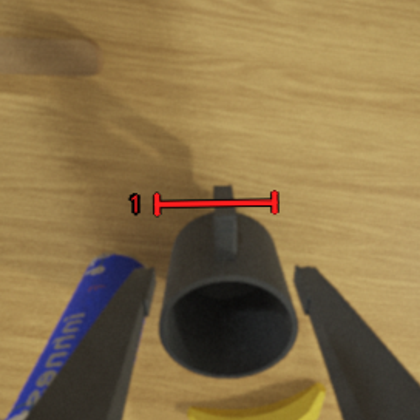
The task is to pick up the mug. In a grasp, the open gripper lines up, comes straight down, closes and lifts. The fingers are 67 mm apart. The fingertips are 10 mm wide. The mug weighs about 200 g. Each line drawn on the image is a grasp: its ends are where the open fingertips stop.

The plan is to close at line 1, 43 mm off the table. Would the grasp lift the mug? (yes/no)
yes
